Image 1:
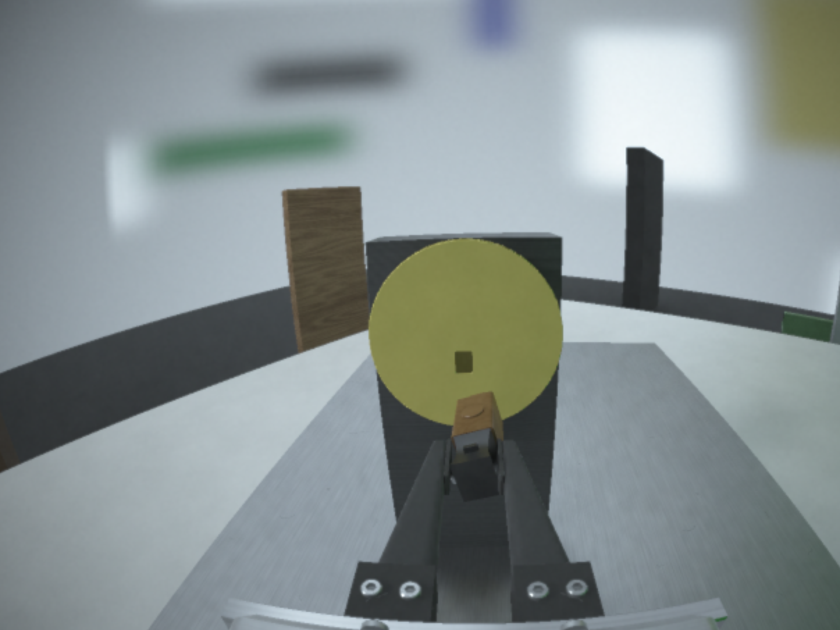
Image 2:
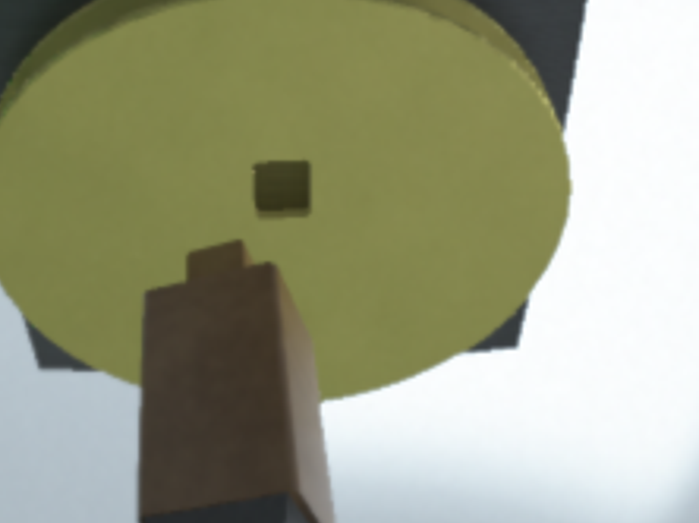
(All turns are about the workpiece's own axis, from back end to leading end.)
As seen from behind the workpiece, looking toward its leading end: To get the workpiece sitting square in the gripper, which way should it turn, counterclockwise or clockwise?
Clockwise

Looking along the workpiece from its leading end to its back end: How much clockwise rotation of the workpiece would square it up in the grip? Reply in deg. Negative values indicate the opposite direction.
-16.7

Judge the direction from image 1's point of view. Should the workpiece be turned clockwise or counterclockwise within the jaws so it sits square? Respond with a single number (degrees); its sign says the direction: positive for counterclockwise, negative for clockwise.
-16.7
